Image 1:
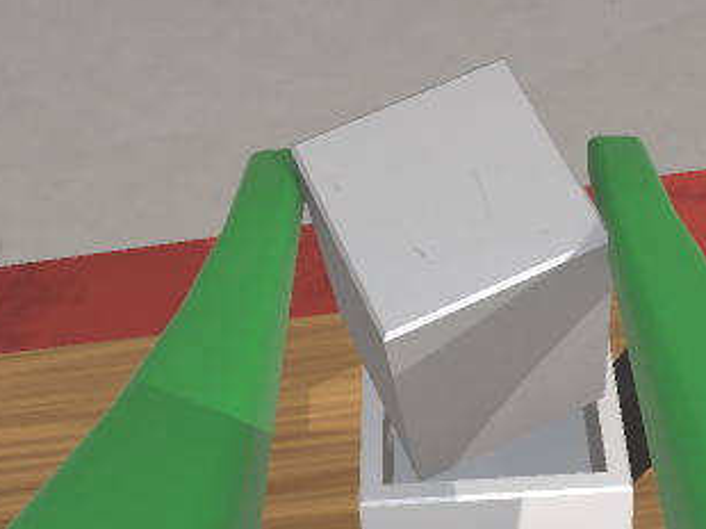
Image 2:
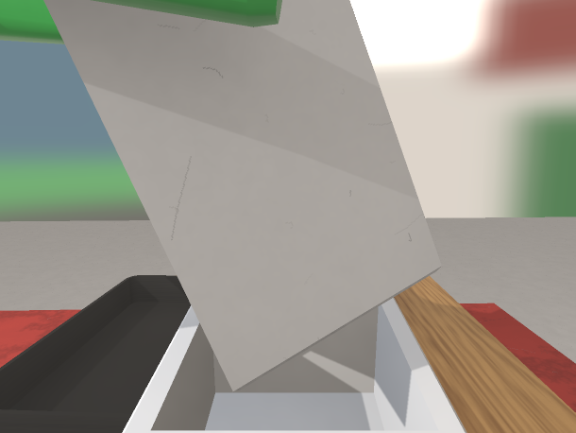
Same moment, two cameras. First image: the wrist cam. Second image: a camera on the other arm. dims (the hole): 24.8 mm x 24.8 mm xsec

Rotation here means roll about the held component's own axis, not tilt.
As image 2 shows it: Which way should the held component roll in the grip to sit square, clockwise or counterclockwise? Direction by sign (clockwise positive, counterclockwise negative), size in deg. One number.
23
